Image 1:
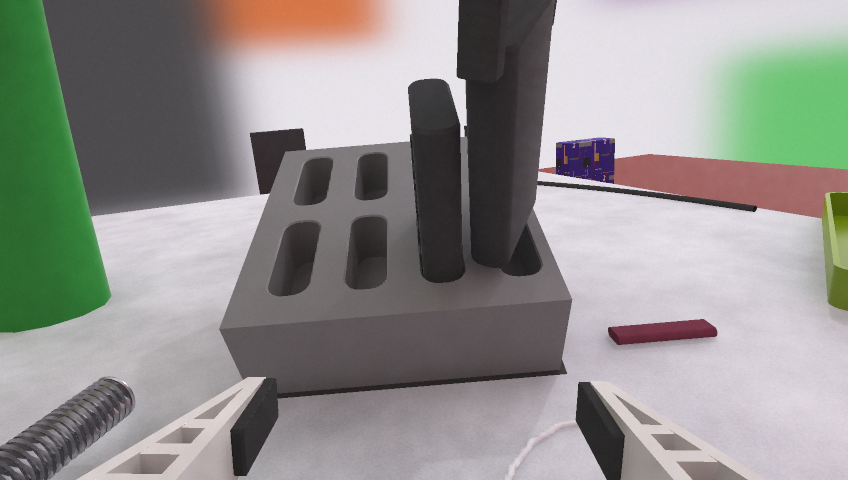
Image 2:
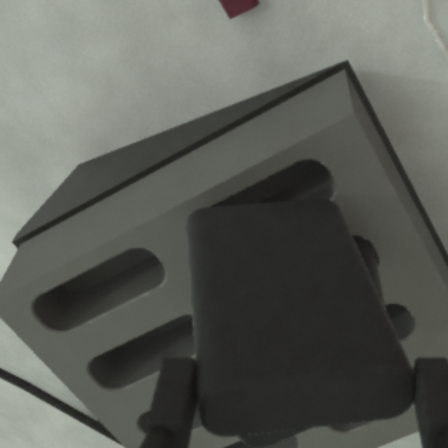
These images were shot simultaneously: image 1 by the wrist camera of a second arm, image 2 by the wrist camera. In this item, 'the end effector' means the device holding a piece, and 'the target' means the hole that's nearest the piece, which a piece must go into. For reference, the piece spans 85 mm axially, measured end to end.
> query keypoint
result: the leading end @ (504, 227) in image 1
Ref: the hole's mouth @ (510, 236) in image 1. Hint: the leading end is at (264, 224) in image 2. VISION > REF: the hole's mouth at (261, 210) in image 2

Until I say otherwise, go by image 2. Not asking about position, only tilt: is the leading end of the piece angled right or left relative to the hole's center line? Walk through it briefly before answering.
Leading end at (264, 224)
50 mm back along its center line: (287, 315)
If it were straight, that would be at (260, 321)
The difference has a component of 26.8 px right
At about 4.01 px/mm, that's 26.8 / 4.01 = 6.7 mm
Its tail end leans asin(6.7 / 50) = 8° that way, so its leading end points left
=> Left

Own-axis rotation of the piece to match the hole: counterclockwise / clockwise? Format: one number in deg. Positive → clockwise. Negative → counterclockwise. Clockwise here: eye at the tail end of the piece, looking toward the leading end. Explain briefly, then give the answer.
Across its leading end, its midline runs from (190, 229) to (336, 218)
Matched to the hole, that would run from (201, 260) to (328, 187)
So it's rolled about 29° clockwise
=> -29

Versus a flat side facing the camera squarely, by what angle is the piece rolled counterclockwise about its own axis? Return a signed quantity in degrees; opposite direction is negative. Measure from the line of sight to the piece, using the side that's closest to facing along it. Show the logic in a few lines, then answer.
Across its leading end, its midline runs from (190, 229) to (336, 218)
Square to the camera, that would run from (192, 242) to (335, 205)
So it's rolled about 11° clockwise
=> -11

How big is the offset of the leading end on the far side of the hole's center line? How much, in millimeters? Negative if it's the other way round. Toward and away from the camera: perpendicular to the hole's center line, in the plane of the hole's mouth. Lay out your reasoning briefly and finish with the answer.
Image 2: leading end at (264, 224), hole at (261, 210)
Image 1: leading end at (504, 227), hole at (510, 236)
Let g be the gap along the axis, d the offset away from image 2's camera, and s the offset to the right in image 2
s ≈ 1.1 mm
In image 2 it looks 4.2 mm out along the axis: 0.47 g + 0.88 d = 4.2
In image 1 it looks 3.5 mm out along the axis: 0.8 g + 0.2 d - 0.57 s = 3.5
Solving: g = 4.6 mm, d = 2.3 mm
=> +2.3

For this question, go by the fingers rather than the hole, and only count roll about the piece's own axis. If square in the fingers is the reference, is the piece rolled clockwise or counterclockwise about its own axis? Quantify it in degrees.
0°

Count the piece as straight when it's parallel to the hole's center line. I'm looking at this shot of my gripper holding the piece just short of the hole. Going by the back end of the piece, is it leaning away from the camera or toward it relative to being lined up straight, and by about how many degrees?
Toward the camera, 2°
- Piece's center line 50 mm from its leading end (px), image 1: (508, 120)
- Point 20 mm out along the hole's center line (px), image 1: (513, 195)
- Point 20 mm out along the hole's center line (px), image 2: (259, 243)
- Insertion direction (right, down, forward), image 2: [-0.03, -0.57, 0.82]
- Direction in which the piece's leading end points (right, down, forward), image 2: [-0.16, -0.54, 0.83]
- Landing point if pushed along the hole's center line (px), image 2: (264, 216)
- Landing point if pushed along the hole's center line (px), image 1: (504, 236)
